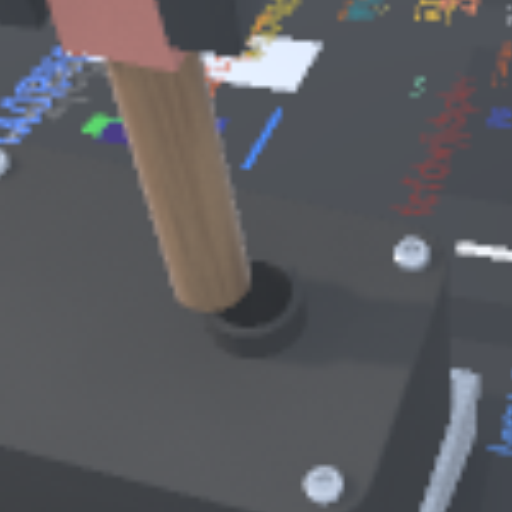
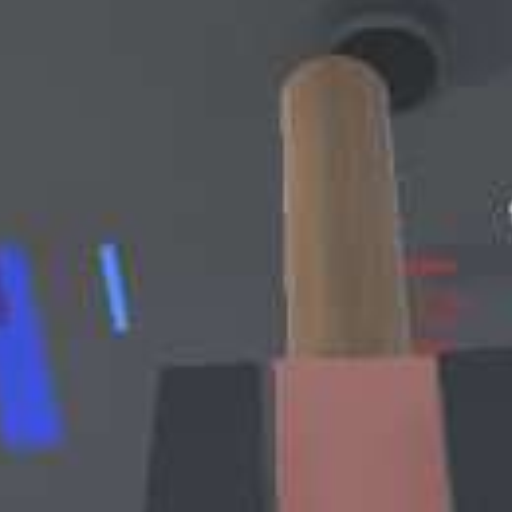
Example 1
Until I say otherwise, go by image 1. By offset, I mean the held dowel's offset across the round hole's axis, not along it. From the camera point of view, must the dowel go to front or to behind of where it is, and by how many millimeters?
To front, 1.6 mm
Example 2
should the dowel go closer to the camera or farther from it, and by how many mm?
closer to the camera, 1.6 mm
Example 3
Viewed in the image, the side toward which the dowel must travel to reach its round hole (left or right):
Right
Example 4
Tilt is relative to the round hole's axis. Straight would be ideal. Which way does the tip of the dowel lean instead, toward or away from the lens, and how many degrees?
Toward the lens, 2°
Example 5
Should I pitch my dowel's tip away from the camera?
Yes.
